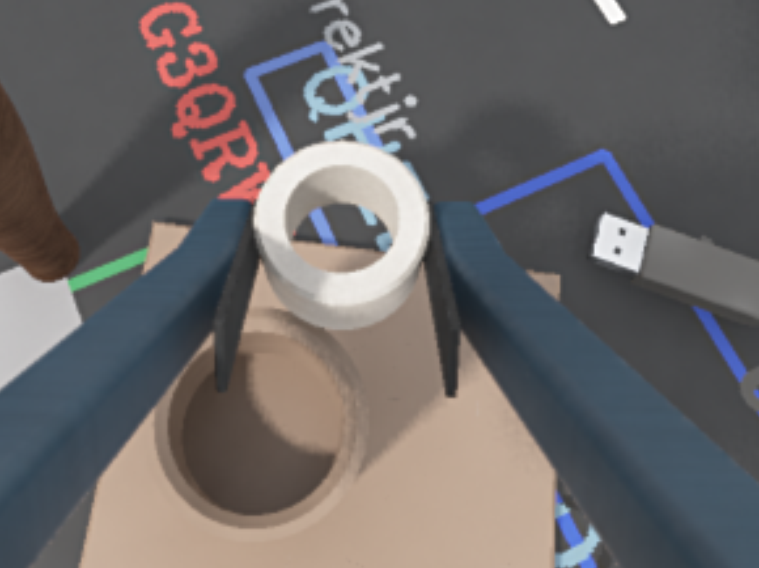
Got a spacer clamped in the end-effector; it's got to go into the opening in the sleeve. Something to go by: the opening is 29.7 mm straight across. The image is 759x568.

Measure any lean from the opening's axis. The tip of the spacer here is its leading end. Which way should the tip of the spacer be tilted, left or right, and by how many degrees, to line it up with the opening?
Left, 4 degrees
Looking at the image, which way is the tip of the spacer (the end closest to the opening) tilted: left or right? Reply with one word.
right
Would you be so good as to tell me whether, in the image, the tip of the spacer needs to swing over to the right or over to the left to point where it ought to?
It needs to swing 4° over to the left.
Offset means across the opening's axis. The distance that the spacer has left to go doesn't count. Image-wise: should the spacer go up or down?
Down
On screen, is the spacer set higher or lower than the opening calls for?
higher
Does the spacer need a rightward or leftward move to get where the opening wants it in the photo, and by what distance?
Leftward, 14.2 mm
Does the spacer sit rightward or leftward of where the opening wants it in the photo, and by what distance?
Rightward, 14.2 mm
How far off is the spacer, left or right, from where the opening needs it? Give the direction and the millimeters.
14.2 mm right
